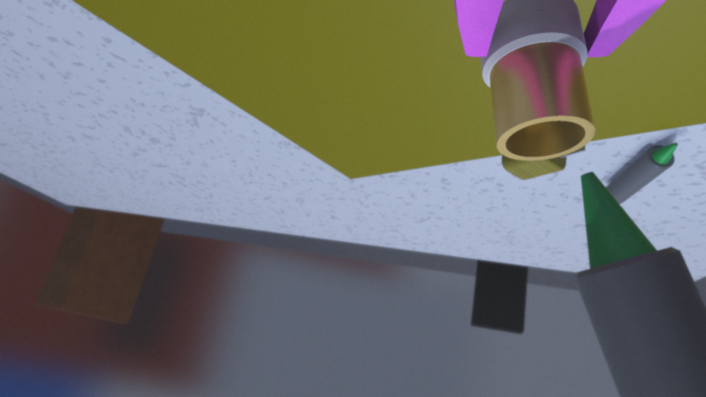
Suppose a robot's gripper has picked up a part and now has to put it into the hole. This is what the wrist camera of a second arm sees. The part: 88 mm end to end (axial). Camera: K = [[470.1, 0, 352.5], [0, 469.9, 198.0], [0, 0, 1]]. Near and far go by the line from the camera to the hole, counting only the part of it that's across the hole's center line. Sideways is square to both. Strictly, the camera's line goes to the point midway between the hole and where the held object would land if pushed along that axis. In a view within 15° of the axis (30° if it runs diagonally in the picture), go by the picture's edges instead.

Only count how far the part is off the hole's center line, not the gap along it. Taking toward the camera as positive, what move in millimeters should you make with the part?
-5.4 mm

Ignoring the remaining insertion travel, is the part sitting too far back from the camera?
No.

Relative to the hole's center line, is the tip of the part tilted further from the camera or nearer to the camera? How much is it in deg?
12 degrees nearer

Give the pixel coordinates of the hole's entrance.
[544, 140]

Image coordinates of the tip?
[586, 173]

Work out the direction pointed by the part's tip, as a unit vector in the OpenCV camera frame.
[-0.25, -0.93, 0.27]

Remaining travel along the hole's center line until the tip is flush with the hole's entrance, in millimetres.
11.8 mm
